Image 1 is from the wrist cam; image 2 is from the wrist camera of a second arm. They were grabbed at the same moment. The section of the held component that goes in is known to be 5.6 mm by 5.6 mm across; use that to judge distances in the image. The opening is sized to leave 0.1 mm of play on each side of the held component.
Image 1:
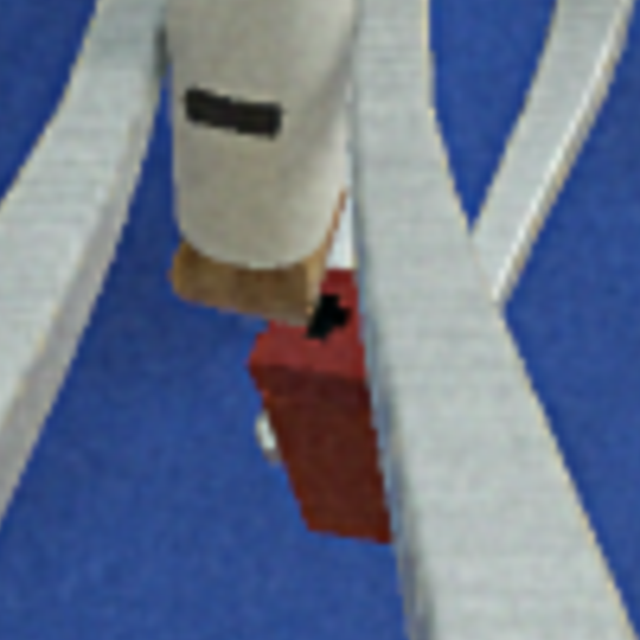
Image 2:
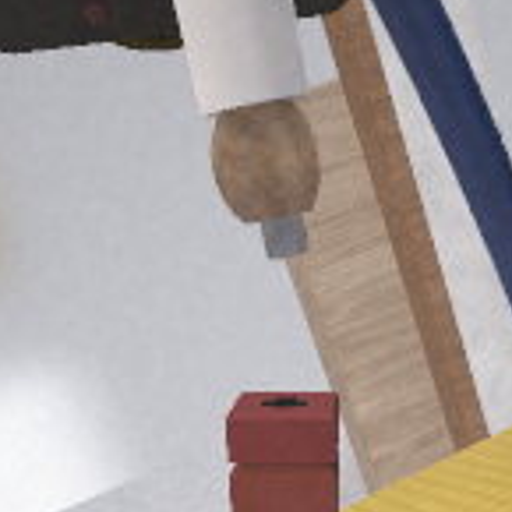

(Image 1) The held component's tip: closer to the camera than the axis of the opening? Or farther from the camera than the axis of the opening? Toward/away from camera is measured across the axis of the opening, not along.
Closer
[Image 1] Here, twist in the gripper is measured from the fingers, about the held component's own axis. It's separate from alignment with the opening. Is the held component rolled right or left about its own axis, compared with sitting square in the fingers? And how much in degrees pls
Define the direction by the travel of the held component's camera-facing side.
Unclear from this view: somewhere between 22° left and 13° right. A closer look or another angle would help.
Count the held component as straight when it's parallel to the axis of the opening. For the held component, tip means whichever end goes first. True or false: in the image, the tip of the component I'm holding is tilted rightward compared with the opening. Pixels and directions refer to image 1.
False
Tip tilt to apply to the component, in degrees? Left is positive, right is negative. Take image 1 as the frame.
-11°
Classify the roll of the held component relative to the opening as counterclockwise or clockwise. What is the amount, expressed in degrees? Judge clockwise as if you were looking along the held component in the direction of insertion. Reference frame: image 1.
Can't tell exactly from this view: probably between 26° clockwise and 8° counterclockwise. A closer look or another angle would help.
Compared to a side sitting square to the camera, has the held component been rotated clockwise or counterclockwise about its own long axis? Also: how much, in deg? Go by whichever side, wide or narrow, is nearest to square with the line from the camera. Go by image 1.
Hard to tell from this view: somewhere between 24° clockwise and 10° counterclockwise. A closer look or another angle would help.
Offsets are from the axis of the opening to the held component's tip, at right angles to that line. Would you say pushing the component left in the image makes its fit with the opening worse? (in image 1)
Yes
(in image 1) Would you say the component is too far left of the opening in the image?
Yes
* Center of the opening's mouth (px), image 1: (323, 316)
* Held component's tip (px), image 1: (261, 308)
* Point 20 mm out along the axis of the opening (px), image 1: (289, 202)
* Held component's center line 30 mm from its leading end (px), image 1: (263, 91)
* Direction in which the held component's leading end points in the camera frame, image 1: [-0.07, 0.75, 0.66]
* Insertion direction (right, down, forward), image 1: [0.13, 0.73, 0.67]
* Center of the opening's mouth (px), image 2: (285, 402)
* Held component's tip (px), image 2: (289, 255)
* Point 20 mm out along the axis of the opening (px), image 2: (279, 237)
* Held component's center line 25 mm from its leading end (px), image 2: (242, 37)
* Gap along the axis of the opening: 17.4 mm
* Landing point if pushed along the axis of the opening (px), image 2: (293, 386)
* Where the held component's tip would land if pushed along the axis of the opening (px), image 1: (294, 404)
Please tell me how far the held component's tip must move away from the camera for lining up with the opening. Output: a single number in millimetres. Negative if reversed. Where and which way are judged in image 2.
-10.5
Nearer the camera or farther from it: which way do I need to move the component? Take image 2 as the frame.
Nearer the camera.
